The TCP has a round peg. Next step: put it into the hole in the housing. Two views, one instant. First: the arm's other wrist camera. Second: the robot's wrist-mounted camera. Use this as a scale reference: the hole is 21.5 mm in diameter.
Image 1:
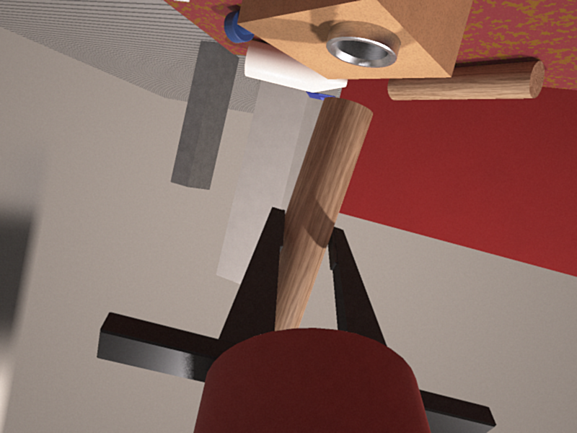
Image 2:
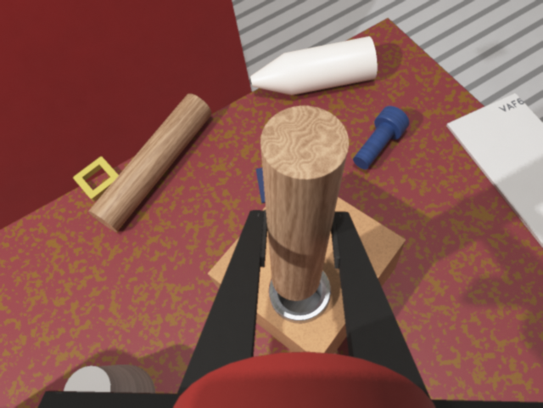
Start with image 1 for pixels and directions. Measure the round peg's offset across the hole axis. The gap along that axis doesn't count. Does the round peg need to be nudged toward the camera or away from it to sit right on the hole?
Away from it

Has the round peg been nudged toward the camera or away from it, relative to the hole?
Toward it

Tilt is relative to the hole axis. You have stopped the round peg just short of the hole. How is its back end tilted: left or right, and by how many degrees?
Left, 5°
